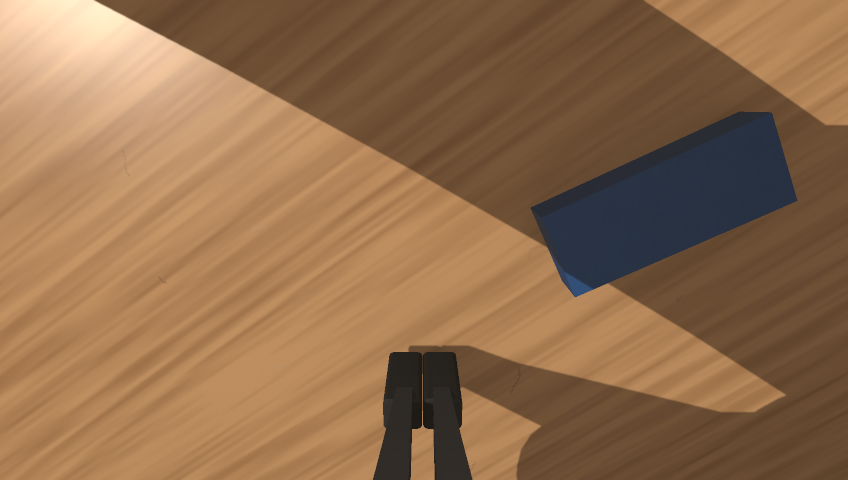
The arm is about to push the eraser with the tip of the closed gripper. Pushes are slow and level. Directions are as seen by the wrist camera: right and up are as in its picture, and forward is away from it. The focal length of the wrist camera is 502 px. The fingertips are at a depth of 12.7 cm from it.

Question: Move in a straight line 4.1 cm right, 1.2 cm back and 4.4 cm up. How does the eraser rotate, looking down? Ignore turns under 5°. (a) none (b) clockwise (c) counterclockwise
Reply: b

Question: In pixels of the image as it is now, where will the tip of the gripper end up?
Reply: (600, 183)

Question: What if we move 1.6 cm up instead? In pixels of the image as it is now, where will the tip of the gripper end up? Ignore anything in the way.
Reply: (422, 299)

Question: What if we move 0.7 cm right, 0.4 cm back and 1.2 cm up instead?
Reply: (449, 318)

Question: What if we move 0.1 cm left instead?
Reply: (419, 364)

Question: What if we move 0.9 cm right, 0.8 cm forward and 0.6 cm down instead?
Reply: (457, 377)

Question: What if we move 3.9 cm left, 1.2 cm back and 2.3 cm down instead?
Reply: (251, 478)
